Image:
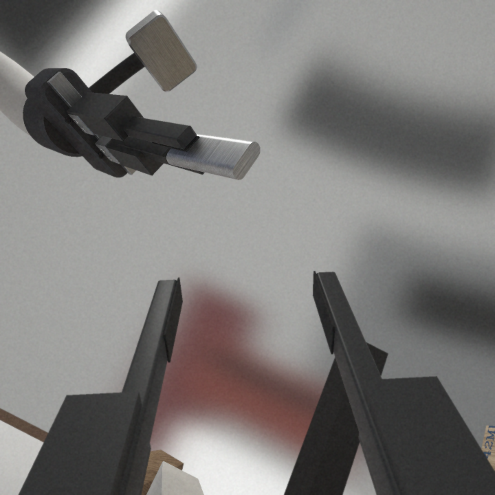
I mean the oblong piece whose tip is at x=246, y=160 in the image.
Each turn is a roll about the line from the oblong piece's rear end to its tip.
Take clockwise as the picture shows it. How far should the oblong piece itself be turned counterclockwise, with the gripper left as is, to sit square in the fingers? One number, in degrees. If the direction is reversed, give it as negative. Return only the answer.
-5
